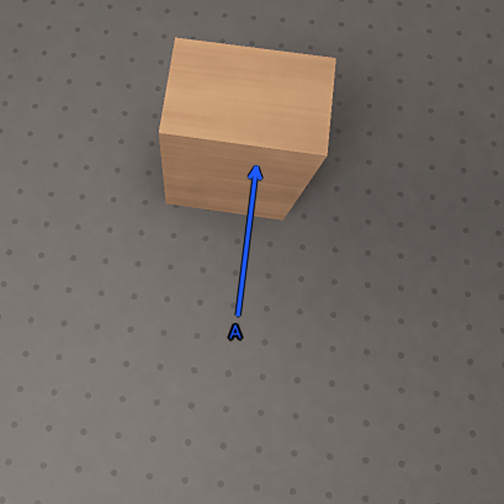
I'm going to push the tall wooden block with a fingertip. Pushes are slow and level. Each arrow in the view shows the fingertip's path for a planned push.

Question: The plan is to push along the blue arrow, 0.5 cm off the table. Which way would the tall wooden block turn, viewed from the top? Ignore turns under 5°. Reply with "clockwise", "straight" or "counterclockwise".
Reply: counterclockwise
